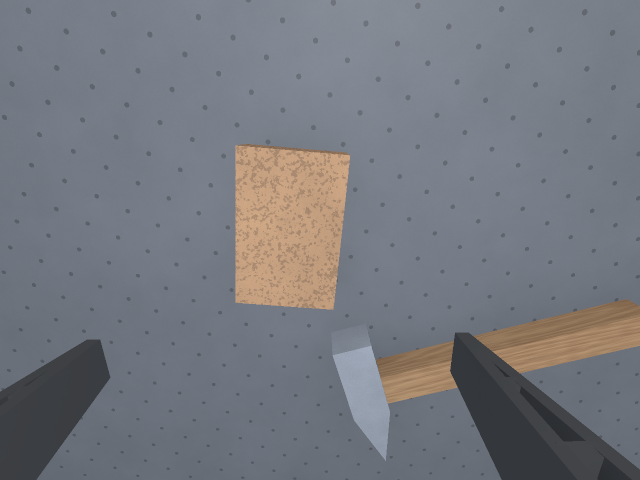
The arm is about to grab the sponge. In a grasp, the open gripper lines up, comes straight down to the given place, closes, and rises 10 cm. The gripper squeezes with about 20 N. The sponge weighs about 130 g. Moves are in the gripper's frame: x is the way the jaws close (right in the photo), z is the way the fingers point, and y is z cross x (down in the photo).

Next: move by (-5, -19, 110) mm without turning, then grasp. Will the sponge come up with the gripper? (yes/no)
yes
